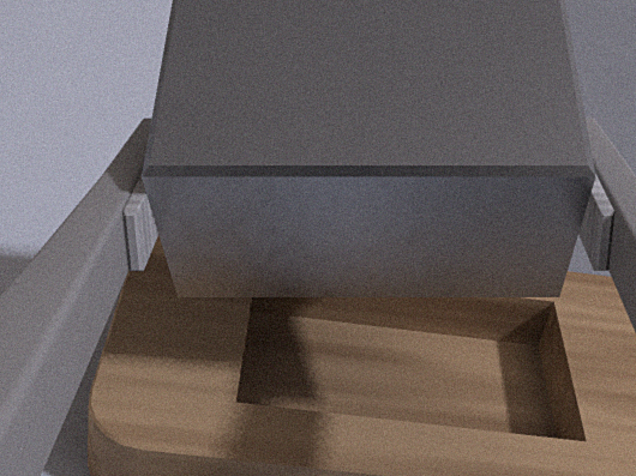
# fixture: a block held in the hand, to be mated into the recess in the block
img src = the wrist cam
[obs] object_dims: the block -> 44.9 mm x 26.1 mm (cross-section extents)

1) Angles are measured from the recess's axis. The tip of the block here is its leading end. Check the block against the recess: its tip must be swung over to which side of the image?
Left
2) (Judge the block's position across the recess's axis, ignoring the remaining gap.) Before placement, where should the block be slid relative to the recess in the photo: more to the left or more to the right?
It should be slid more to the right.
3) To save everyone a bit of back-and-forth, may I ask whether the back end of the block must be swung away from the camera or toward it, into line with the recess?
Away
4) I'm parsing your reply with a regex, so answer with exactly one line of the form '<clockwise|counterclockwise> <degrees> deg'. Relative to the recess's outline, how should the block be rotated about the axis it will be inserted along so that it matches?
clockwise 2 deg
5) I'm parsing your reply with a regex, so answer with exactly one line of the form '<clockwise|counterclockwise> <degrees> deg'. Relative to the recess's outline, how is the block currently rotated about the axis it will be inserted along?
counterclockwise 2 deg
